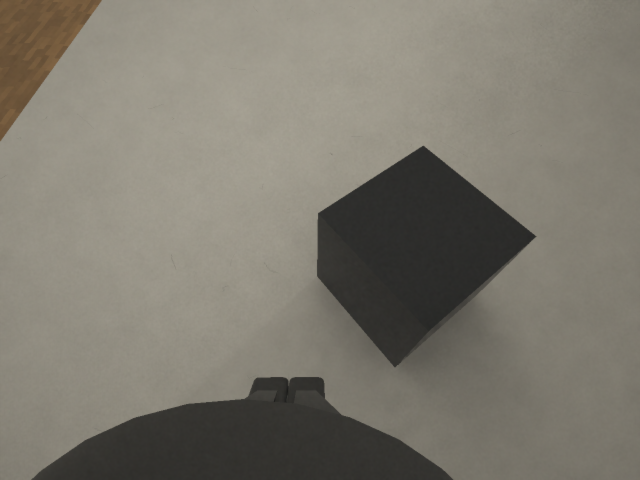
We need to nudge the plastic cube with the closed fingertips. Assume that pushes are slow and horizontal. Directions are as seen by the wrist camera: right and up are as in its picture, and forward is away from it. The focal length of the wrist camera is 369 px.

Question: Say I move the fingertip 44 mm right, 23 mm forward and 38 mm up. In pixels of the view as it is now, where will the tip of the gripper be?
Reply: (416, 262)

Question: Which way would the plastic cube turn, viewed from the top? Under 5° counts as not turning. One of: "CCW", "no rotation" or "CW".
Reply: CCW

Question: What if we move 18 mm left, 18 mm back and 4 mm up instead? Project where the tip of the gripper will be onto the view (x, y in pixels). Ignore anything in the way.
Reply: (211, 409)

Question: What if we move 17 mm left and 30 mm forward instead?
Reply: (250, 360)
